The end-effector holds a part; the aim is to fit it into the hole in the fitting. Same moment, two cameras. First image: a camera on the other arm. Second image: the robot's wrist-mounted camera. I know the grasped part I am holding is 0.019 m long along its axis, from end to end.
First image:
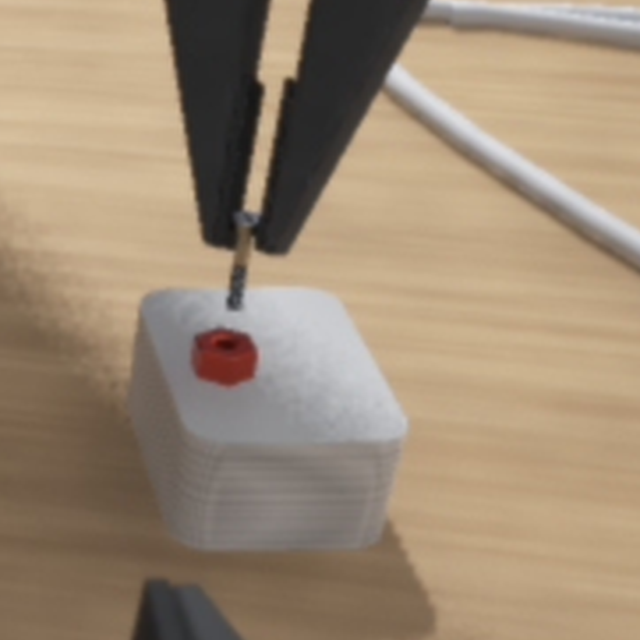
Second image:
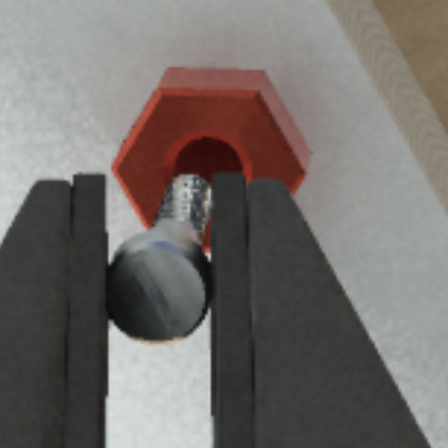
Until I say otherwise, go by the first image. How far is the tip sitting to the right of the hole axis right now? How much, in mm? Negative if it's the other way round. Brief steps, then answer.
Tip at (233, 308), hole at (226, 342)
Gap along the axis ≈ 7.8 mm
Pushed straight in, it lands at (227, 343)
Its miss has a component of 1.4 px right
Scale that way ≈ 5.52 px/mm
Offset = 1.4 / 5.52 = 0.3 mm
Final answer: 0.3

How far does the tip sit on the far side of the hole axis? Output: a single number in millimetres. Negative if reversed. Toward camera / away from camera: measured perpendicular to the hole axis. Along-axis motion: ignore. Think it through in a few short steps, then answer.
The first image: tip at (233, 308), hole at (226, 342)
The second image: tip at (189, 197), hole at (207, 173)
Let g be the gap along the axis, d the offset away from the first image's camera, and s the offset to the right in the first image
s ≈ 0.3 mm
In the first image it looks 6.4 mm out along the axis: 0.86 g + 0.5 d = 6.4
In the second image it looks 1.7 mm out along the axis: 0.27 g + 0.83 d + 0.49 s = 1.7
Solving: g = 7.8 mm, d = -0.7 mm
Final answer: -0.7

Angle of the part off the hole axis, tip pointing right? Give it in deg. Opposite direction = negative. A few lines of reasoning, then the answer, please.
Tip at (233, 308)
10 mm back along its center line: (241, 260)
If it were straight, that would be at (241, 260)
The difference has a component of 0.1 px left
At about 5.7 px/mm, that's 0.1 / 5.7 = 0.0 mm
Its back end leans asin(0.0 / 10) = 0° that way
Final answer: 0

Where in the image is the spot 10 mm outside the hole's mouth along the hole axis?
(234, 295)

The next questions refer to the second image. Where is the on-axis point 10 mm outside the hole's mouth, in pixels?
(192, 216)

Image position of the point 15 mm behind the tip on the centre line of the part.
(163, 273)

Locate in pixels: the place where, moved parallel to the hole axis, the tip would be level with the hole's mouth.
(201, 164)

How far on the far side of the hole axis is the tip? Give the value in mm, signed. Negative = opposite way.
-0.4
